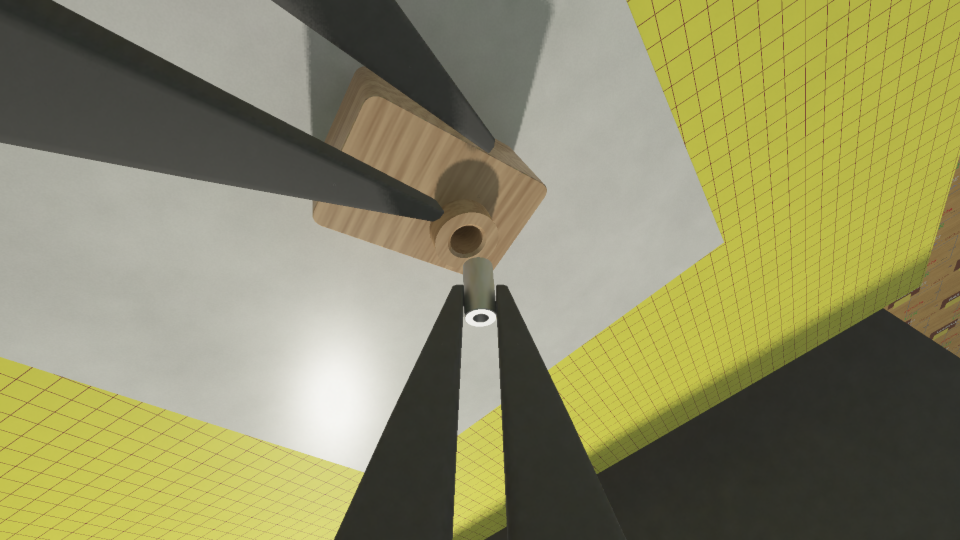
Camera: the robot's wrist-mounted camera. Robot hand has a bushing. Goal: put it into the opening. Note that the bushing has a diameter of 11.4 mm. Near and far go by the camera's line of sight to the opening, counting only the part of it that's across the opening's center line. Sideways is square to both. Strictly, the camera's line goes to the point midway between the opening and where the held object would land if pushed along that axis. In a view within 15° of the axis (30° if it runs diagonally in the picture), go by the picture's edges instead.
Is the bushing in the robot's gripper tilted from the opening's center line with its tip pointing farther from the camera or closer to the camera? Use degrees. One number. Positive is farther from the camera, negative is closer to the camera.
-8
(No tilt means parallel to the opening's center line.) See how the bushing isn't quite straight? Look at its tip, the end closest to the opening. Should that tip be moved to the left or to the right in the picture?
Left
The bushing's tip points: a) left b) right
b
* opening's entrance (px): [467, 241]
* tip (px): [477, 267]
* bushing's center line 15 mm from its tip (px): [479, 298]
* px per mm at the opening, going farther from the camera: 2.0
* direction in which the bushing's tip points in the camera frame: [-0.05, -0.77, 0.64]
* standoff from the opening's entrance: 17 mm
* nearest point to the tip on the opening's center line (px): [479, 265]
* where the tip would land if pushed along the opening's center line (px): [466, 243]
